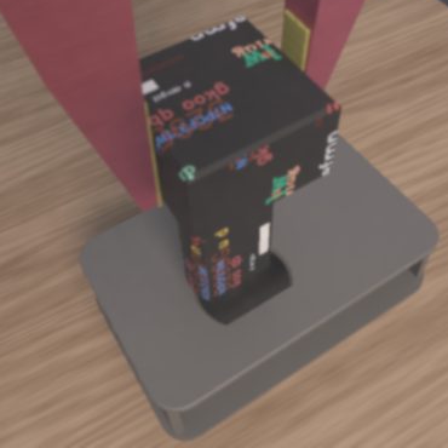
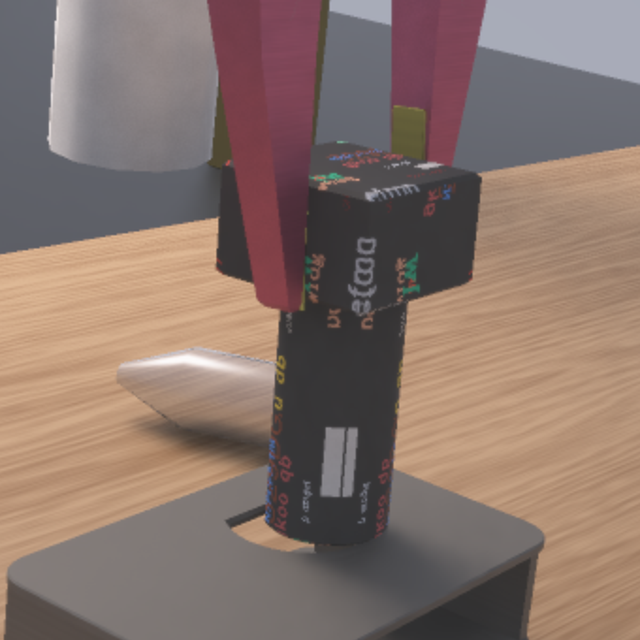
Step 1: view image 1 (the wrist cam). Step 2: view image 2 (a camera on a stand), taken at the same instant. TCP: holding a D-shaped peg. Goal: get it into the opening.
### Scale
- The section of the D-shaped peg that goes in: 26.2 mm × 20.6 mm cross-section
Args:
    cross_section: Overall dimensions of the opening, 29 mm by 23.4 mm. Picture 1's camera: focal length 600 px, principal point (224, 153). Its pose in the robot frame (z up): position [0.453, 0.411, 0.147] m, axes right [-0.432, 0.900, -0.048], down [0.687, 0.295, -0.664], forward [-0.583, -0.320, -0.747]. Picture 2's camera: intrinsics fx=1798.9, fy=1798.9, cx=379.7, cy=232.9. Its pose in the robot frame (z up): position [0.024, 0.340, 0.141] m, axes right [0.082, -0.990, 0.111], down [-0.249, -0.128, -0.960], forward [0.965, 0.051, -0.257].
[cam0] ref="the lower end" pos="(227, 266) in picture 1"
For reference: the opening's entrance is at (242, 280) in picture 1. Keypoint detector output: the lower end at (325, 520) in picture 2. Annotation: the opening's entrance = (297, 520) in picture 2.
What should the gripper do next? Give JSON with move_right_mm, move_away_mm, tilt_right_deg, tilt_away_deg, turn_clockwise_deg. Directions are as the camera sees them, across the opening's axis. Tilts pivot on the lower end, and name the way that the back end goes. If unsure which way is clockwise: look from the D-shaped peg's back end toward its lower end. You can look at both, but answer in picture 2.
{"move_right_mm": -5.8, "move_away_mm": 2.3, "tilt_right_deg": 2, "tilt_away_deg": -1, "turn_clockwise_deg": 0}
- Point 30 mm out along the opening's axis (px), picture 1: (239, 223)
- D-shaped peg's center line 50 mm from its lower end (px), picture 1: (222, 162)
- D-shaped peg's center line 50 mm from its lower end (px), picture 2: (343, 289)
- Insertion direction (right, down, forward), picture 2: [-0.11, 0.96, 0.26]
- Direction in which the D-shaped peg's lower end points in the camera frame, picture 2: [-0.08, 0.97, 0.24]
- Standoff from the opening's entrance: 2 mm
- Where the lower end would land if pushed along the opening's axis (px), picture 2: (324, 527)
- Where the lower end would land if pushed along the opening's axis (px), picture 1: (227, 268)
